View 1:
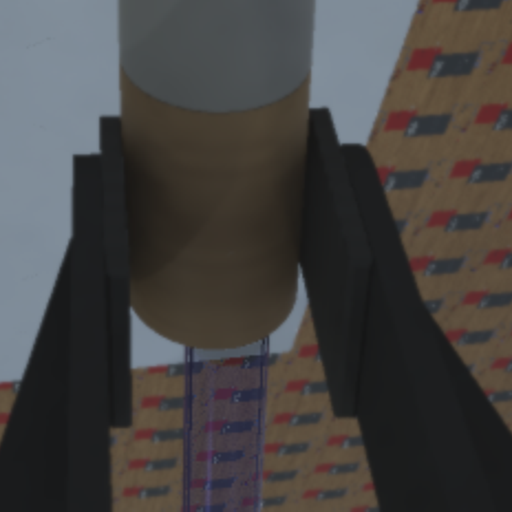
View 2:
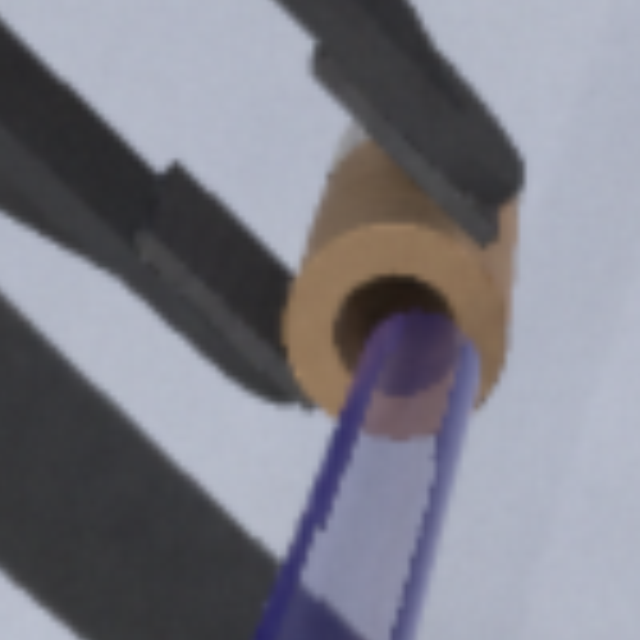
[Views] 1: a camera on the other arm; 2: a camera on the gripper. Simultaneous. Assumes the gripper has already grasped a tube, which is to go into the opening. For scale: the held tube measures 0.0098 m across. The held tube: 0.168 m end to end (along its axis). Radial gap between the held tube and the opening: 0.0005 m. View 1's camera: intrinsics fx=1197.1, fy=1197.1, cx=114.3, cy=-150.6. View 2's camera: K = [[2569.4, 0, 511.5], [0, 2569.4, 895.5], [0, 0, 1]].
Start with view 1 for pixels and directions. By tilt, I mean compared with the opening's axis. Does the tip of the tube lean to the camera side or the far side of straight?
It leans to the far side, by 3°.
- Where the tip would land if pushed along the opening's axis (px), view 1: (228, 271)
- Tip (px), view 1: (227, 333)
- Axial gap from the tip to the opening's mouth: 10 mm
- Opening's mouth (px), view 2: (396, 335)
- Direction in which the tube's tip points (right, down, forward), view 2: [0.07, -0.49, 0.87]
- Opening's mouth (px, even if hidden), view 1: (210, 282)
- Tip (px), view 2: (420, 370)
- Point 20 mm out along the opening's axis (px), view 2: (379, 420)
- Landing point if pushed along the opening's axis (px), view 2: (427, 331)
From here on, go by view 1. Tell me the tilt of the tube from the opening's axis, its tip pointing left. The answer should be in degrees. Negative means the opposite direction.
0
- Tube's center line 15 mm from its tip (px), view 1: (223, 428)
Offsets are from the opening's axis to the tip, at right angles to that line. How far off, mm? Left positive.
-2 mm
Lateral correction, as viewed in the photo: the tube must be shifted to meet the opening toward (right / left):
Left
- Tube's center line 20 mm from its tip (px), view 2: (394, 454)
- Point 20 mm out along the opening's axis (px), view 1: (208, 407)
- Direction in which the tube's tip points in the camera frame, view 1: [-0.01, -0.92, -0.39]
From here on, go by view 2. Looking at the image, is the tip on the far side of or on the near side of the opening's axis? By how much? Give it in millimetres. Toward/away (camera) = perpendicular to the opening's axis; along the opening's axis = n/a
1 mm to the near side
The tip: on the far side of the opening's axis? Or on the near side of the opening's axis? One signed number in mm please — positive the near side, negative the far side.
1
